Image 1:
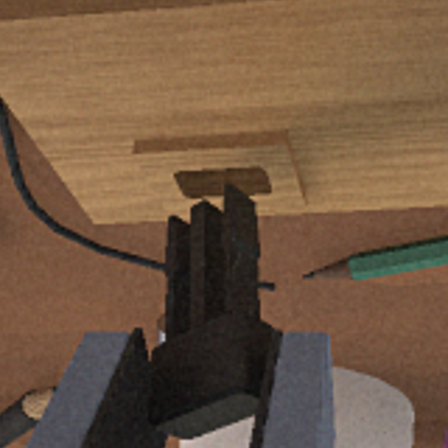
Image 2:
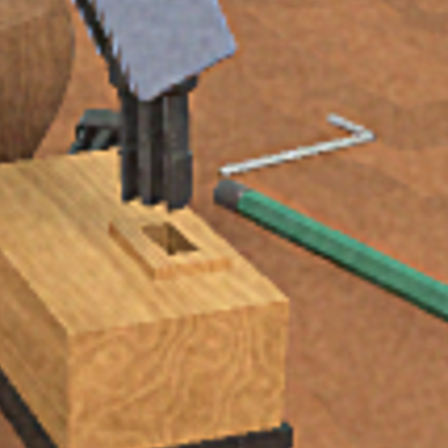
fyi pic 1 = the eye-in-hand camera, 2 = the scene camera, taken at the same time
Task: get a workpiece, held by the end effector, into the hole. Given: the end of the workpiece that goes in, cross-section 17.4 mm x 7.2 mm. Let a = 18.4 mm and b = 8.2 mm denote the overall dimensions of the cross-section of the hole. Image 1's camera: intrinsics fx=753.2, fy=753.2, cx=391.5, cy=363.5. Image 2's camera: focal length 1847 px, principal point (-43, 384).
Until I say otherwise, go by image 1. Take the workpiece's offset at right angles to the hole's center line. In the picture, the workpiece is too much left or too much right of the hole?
Too much left
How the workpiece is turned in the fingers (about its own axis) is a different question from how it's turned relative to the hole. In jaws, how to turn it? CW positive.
+32°
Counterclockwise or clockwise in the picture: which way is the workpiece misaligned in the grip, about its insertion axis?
counterclockwise
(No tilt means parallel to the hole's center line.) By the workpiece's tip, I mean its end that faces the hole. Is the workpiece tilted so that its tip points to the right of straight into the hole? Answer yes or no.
no
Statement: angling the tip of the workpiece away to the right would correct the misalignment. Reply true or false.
true
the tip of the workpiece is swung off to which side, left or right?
left
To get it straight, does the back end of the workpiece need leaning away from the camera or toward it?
Away from the camera
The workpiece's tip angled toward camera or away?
away
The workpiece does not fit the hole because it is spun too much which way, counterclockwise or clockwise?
counterclockwise
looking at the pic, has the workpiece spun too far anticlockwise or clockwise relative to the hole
anticlockwise
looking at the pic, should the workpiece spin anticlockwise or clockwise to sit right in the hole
clockwise
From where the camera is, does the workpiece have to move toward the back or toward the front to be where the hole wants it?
back
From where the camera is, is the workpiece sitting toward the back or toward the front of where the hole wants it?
front
